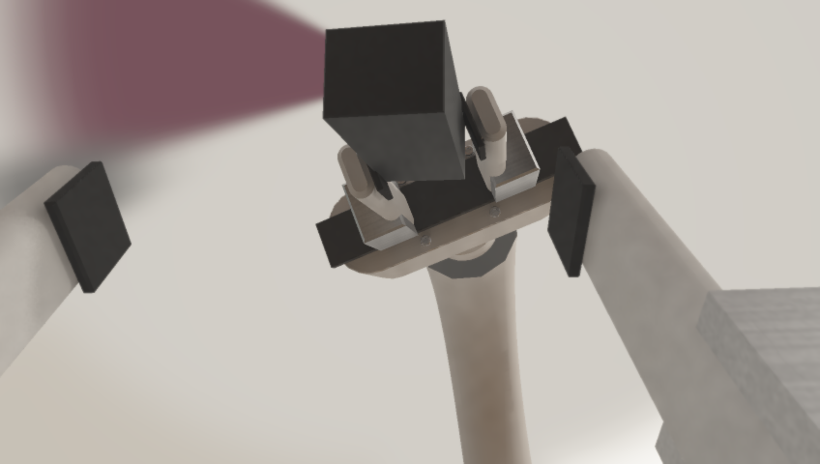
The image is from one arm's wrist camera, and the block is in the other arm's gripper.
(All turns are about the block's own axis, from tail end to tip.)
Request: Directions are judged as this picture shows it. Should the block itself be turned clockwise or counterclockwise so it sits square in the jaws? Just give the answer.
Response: counterclockwise
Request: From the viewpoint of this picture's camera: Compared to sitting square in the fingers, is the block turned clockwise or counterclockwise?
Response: clockwise
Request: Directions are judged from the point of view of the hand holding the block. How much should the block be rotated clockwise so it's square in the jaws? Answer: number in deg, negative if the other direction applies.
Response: 22
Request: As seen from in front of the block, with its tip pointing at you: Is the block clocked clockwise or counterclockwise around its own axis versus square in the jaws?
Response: clockwise
